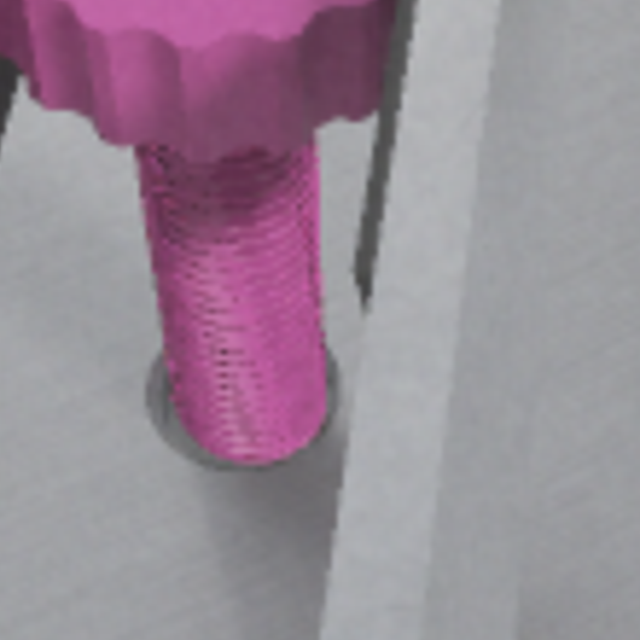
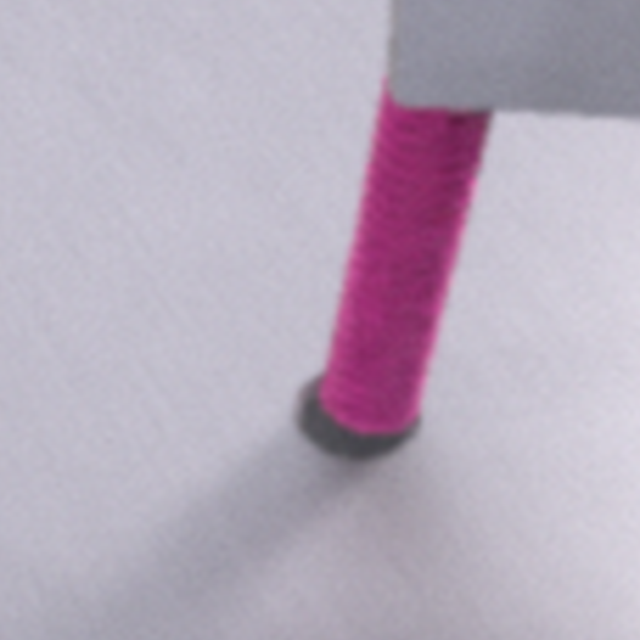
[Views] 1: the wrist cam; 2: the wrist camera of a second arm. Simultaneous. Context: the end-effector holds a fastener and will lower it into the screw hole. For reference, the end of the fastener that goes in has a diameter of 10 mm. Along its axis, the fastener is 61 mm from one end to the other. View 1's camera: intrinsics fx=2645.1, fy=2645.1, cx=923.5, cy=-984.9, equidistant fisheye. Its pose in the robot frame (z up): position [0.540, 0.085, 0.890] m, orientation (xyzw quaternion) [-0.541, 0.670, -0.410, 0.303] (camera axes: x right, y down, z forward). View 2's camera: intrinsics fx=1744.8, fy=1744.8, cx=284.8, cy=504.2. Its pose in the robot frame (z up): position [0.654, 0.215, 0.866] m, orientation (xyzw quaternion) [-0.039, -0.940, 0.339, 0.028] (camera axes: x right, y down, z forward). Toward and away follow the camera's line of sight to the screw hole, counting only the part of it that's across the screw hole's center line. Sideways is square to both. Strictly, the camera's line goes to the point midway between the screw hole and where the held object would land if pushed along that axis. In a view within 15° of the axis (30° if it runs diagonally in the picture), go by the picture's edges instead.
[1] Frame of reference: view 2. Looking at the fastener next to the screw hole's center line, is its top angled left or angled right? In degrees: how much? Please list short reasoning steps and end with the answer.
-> Bottom at [369, 402]
30 mm back along its center line: [429, 137]
If it were straight, that would be at [392, 157]
The difference has a component of 36.3 px right
At about 11.85 px/mm, that's 36.3 / 11.85 = 3.1 mm
Its top leans asin(3.1 / 30) = 6° that way, so its bottom points left
Final answer: 6 deg right
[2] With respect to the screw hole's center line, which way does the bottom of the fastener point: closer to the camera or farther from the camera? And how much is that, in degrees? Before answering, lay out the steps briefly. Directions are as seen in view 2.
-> Bottom at [369, 402]
30 mm back along its center line: [429, 137]
If it were straight, that would be at [392, 157]
The difference has a component of 26.0 px farther from the camera
At about 7.51 px/mm, that's 26.0 / 7.51 = 3.5 mm
Its top leans asin(3.5 / 30) = 7° that way, so its bottom points closer to the camera
Final answer: 7 deg closer
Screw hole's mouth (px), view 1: [243, 389]
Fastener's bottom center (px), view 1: [250, 397]
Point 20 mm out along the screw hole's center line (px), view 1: [192, 212]
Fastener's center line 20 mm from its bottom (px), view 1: [235, 252]
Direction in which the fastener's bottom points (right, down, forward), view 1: [-0.16, 0.81, 0.56]
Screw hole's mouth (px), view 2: [357, 412]
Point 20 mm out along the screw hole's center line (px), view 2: [370, 258]
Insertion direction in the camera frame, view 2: [-0.03, 0.64, 0.77]
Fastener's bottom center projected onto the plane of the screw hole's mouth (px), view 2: [368, 408]
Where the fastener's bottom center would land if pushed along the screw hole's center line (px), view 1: [252, 404]
